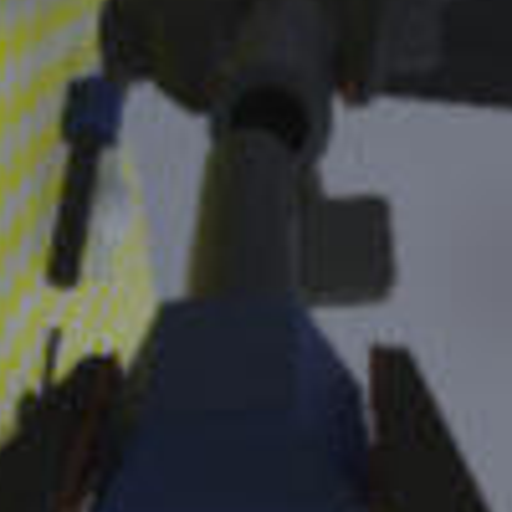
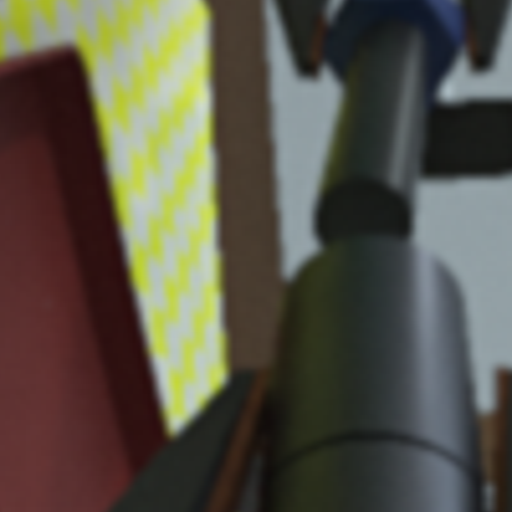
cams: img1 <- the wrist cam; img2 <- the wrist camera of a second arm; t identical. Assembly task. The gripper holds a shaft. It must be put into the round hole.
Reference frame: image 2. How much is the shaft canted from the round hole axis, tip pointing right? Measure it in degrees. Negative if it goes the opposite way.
-3
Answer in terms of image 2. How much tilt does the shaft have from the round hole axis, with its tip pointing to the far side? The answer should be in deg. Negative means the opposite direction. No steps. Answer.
0
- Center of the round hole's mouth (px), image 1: (269, 125)
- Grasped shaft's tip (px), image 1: (248, 171)
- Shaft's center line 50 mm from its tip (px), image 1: (240, 300)
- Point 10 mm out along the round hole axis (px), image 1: (265, 141)
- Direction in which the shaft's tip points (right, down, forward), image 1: [-0.10, -0.53, 0.84]
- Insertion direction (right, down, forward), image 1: [-0.04, -0.53, 0.85]
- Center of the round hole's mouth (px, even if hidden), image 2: (372, 318)
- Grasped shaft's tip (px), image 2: (363, 223)
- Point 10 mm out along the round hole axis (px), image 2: (373, 279)
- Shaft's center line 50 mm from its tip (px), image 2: (383, 98)
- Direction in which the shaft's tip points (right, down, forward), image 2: [0.03, 0.61, -0.80]
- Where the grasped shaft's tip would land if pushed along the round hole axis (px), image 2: (360, 323)
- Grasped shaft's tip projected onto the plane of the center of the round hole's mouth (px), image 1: (260, 122)
